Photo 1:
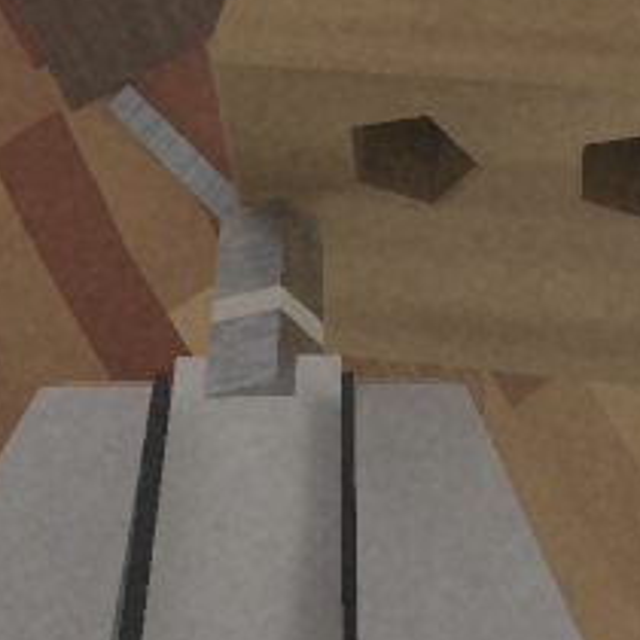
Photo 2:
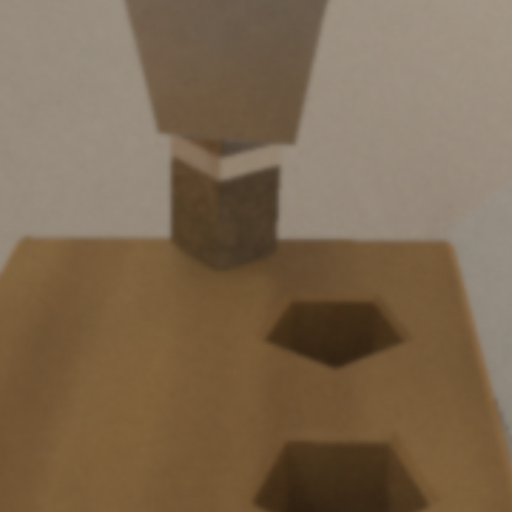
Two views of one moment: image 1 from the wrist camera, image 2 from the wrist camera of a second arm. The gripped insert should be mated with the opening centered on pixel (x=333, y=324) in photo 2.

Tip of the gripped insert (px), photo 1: [268, 233]

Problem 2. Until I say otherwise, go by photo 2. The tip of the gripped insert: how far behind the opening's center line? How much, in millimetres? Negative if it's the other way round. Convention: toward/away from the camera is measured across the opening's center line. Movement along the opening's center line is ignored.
11

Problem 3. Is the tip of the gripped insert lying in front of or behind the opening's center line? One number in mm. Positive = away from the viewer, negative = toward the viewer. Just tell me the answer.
11

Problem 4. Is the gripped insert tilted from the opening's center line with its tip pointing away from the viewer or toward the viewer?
Away

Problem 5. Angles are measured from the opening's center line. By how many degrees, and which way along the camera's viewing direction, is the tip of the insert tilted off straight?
10.2° away from the camera
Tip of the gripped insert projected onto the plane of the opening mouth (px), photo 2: [225, 250]

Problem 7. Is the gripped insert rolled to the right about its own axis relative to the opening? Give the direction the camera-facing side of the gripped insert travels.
No

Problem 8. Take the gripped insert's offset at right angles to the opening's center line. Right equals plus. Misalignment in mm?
-8 mm
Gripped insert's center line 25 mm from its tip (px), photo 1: [248, 574]
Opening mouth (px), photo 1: [408, 164]
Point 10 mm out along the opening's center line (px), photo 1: [388, 284]
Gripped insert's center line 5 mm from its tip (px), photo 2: [227, 183]
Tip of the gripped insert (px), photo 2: [225, 240]
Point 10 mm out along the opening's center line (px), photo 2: [335, 183]
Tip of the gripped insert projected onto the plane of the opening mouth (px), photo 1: [270, 224]
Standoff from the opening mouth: 1 mm
